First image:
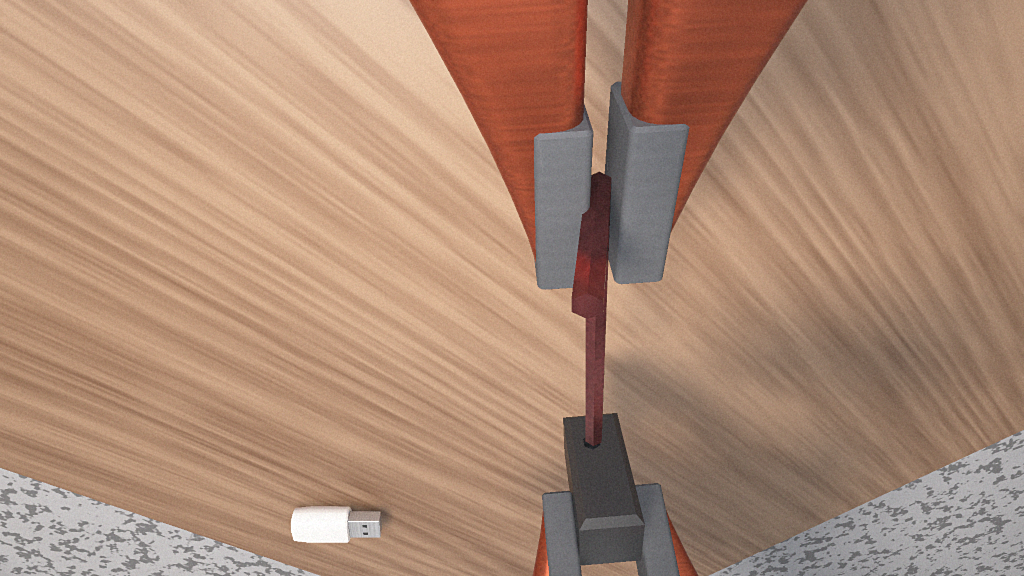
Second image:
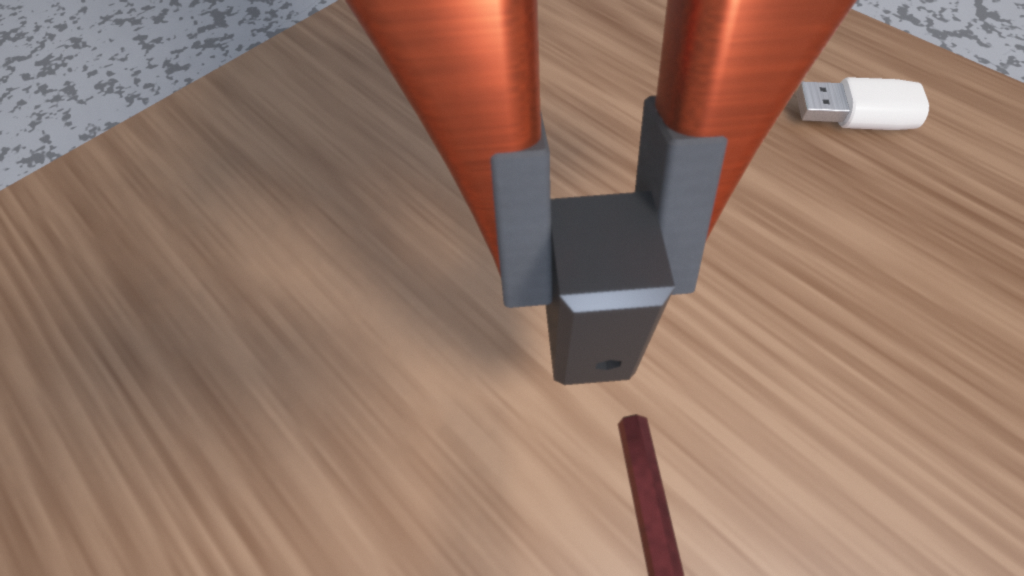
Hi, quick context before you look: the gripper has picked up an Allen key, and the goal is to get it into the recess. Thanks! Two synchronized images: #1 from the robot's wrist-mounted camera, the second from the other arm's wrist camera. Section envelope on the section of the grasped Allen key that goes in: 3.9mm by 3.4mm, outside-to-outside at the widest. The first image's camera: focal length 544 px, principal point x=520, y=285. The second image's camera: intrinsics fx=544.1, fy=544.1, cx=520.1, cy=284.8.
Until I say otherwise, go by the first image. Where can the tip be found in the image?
x=593, y=438
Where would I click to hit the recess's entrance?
x=591, y=441
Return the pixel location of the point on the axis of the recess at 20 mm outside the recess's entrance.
x=592, y=382
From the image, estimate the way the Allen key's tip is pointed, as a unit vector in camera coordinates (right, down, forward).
[0.08, 0.73, 0.68]
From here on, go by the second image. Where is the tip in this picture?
x=631, y=419
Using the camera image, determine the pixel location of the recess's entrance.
x=608, y=365
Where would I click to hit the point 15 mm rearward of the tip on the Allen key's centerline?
x=659, y=544
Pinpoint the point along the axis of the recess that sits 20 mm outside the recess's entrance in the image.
x=631, y=507
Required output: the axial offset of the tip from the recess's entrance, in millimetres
10 mm
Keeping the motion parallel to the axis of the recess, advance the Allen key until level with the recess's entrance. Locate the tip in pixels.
x=619, y=346
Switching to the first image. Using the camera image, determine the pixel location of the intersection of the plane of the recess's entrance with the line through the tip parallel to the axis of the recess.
x=593, y=467
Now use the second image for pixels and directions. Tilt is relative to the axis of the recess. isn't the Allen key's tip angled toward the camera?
no
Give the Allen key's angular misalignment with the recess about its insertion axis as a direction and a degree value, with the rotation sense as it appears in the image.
clockwise 12 deg
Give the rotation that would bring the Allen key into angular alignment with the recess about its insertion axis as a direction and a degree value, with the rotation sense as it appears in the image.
anticlockwise 12 deg
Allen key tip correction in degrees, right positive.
2
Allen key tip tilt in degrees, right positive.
-2
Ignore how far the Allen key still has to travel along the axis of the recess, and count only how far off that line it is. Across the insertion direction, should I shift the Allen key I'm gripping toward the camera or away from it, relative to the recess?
I should shift it away from the camera.
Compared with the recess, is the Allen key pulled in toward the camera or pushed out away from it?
Pulled in
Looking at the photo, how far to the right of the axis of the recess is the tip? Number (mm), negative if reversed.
2
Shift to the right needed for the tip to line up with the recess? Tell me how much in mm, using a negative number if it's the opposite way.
-2
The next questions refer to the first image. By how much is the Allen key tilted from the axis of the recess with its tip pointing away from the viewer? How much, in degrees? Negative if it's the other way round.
7
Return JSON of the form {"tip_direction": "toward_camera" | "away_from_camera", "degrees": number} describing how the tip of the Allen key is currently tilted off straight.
{"tip_direction": "away_from_camera", "degrees": 7}
